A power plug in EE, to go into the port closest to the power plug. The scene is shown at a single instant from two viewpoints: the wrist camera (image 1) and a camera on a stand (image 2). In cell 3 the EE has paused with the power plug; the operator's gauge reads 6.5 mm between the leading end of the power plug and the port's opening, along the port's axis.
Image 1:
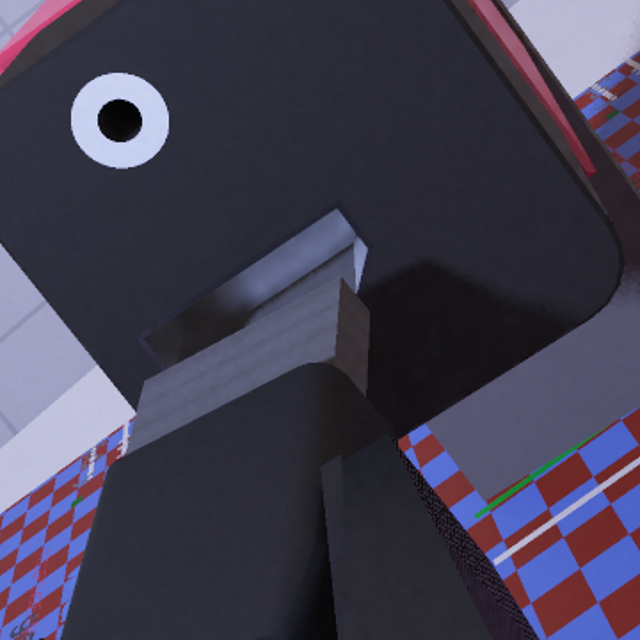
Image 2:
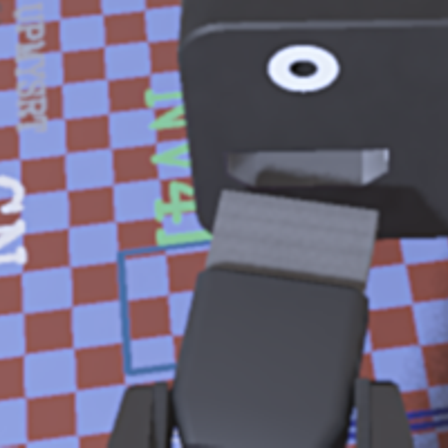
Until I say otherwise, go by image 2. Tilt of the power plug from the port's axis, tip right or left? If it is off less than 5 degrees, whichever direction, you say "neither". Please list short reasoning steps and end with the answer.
Tip at (301, 211)
30 mm back along its center line: (263, 400)
If it were straight, that would be at (298, 388)
The difference has a component of 35.8 px left
At about 7.15 px/mm, that's 35.8 / 7.15 = 5.0 mm
Its tail end leans asin(5.0 / 30) = 10° that way, so its tip points right
Final answer: Right

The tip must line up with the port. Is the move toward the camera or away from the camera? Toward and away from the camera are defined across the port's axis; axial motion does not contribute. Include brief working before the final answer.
Image 2: tip at (301, 211), port at (308, 168)
Image 1: tip at (264, 357), port at (263, 306)
Let g be the gap along the axis, d the offset away from image 2's camera, and s the offset to the right in image 2
s ≈ -1.0 mm
In image 2 it looks 6.4 mm out along the axis: 0.8 g + 0.6 d = 6.4
In image 1 it looks 0.5 mm across the axis (right is positive): 0.63 d + 0.77 s = 0.5
Solving: g = 6.5 mm, d = 2.0 mm
Final answer: Toward

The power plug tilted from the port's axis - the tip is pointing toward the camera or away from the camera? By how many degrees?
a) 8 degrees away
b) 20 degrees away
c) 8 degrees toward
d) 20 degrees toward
c

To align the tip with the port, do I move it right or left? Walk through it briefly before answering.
Tip at (301, 211), port at (308, 168)
Gap along the axis ≈ 6.5 mm
Pushed straight in, it lands at (301, 176)
Its miss has a component of 6.5 px left
Scale that way ≈ 6.59 px/mm
Offset = 6.5 / 6.59 = 1.0 mm
Final answer: Right

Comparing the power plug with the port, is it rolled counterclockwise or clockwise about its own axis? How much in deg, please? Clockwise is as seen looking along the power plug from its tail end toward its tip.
1 degree clockwise

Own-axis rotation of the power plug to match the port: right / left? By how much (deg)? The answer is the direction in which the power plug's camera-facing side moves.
1 degree left

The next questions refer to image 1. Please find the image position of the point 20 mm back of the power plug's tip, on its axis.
(241, 513)

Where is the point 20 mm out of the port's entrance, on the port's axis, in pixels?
(254, 405)

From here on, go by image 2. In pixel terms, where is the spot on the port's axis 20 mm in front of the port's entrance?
(307, 280)

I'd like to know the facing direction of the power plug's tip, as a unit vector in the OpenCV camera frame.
[0.14, -0.80, 0.59]

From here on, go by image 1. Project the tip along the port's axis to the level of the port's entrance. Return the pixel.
(267, 327)

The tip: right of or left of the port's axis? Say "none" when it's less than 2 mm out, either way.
none

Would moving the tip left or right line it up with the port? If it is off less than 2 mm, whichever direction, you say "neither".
neither

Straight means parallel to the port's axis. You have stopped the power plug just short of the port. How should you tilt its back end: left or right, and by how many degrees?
Right, 2°
